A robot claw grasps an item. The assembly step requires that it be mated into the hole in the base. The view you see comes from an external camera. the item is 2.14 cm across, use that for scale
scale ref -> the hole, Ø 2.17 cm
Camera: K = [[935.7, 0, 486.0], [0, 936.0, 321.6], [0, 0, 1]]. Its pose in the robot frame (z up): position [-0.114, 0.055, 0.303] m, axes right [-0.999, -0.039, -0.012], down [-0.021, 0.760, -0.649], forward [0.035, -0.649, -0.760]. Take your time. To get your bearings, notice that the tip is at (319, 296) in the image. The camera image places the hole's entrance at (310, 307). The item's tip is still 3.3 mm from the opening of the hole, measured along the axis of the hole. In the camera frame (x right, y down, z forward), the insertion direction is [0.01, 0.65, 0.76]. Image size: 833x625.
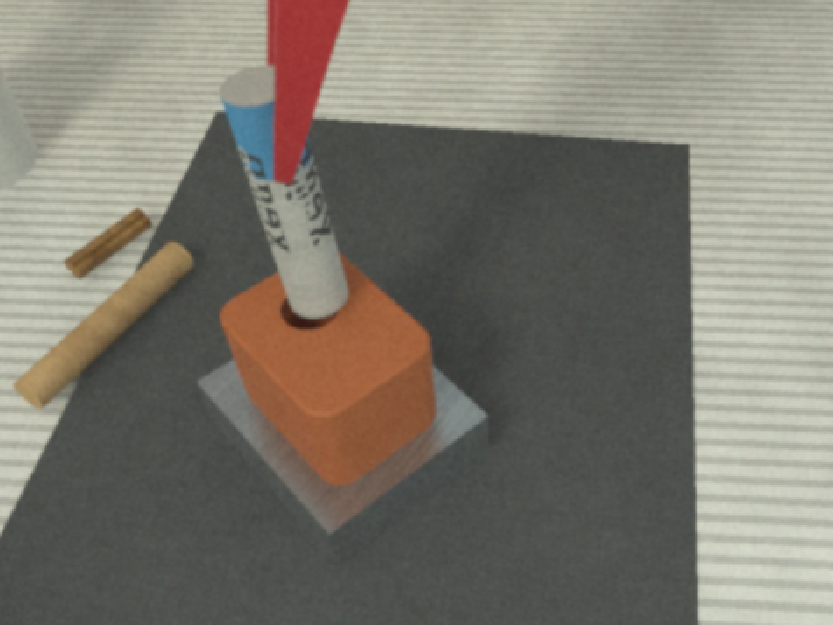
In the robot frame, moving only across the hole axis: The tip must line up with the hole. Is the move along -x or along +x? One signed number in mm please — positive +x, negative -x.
3
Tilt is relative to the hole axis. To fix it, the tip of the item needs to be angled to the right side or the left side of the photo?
It needs to be angled to the left side.
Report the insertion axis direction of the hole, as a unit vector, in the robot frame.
[0.00, 0.00, -1.00]
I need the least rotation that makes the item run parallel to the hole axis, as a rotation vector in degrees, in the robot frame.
[-2, -4, 0]
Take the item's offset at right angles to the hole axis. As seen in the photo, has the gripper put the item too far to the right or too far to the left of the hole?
It has put it too far to the right.
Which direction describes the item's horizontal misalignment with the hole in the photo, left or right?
Right
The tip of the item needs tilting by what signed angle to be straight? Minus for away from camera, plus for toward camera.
-3°
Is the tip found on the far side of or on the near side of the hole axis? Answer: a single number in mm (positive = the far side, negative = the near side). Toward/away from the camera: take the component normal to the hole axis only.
2
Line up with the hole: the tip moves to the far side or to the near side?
Near side
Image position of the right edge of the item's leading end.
(347, 288)
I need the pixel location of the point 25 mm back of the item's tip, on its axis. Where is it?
(303, 245)
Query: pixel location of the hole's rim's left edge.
(280, 314)
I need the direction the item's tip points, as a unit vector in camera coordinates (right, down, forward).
[0.08, 0.68, 0.73]
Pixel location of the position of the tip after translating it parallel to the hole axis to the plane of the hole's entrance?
(320, 302)
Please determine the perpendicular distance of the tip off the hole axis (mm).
4
